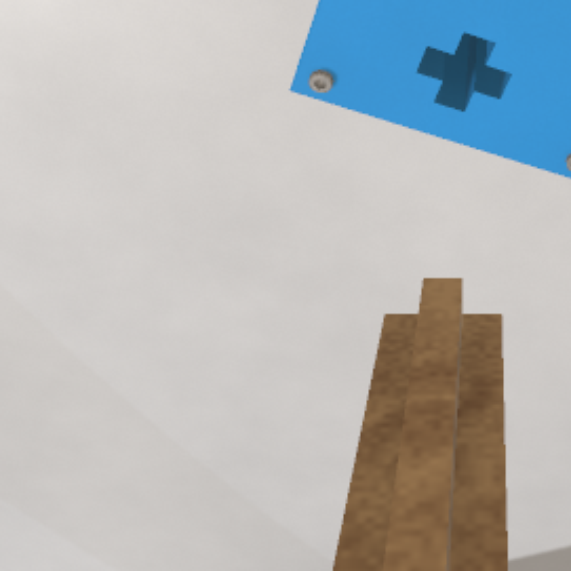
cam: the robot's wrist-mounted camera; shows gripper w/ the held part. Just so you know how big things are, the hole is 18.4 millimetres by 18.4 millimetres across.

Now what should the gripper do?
Tilt the held part's back end 18° away from the viewer, pivoting on its tip. Turn it 21° clockwise, as seen from its back end. Shift the held part 0.6 mm toward the viewer. Then push it straight in.
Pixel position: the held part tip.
[443, 330]
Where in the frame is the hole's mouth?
[464, 73]
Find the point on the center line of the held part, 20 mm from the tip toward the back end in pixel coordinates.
[436, 412]
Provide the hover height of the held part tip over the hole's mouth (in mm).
67.2
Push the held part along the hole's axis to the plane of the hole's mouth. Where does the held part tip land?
[462, 75]
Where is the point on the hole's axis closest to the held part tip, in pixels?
[445, 328]
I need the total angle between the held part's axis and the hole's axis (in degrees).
18
